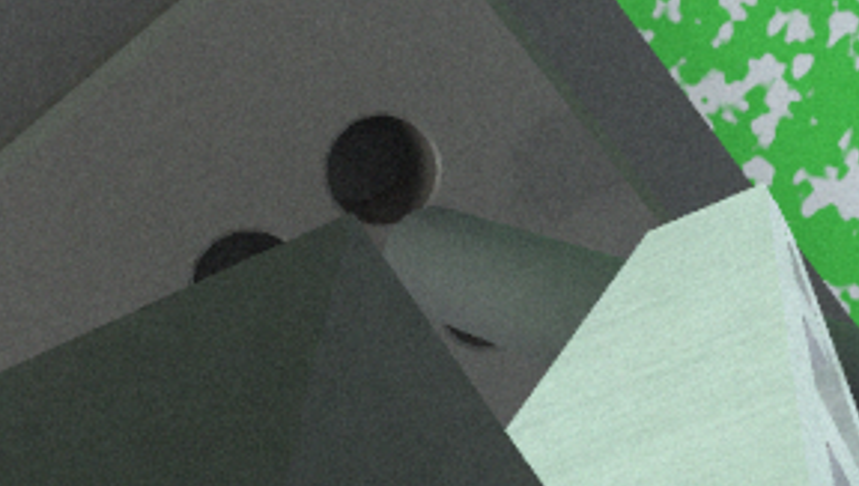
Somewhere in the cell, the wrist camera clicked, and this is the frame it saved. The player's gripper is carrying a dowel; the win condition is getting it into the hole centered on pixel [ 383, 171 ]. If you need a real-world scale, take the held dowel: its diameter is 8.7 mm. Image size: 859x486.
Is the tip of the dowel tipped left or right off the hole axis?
Left
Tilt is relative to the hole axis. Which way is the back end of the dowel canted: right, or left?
It's canted right.
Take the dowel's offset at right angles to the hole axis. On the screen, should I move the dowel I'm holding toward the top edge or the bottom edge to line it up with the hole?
top
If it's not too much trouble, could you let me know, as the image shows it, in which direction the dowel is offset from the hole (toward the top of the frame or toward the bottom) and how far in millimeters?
Toward the bottom of the frame, 6.0 mm
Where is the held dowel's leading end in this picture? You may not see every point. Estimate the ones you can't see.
[427, 258]
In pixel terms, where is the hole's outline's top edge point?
[381, 115]
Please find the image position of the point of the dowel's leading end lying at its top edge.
[426, 212]
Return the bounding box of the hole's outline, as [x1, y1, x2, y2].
[327, 115, 437, 225]
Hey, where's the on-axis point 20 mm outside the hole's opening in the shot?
[432, 205]
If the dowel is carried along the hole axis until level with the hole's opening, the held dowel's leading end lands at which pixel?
[405, 239]
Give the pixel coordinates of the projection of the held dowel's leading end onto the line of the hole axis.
[403, 185]
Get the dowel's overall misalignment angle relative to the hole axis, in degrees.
18
